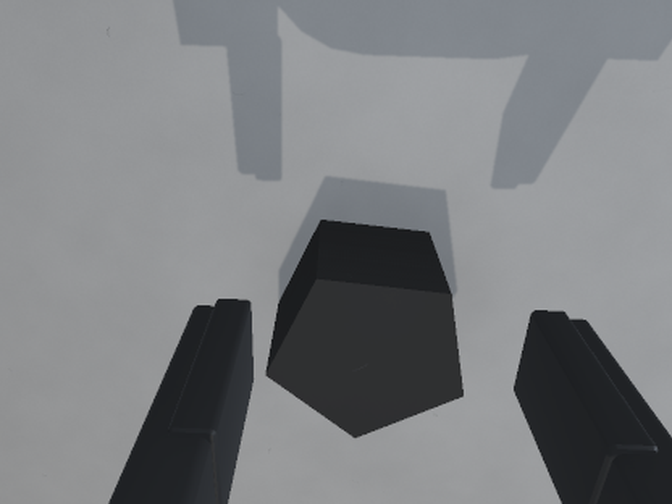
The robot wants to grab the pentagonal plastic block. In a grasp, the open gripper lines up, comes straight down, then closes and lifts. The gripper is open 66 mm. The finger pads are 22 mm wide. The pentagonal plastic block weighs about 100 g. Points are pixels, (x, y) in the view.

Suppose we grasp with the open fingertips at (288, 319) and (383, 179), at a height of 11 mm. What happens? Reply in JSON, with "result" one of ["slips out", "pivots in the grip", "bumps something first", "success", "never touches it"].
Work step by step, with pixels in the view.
Way in: a finger hits the pentagonal plastic block at (304, 402).
Answer: {"result": "bumps something first"}
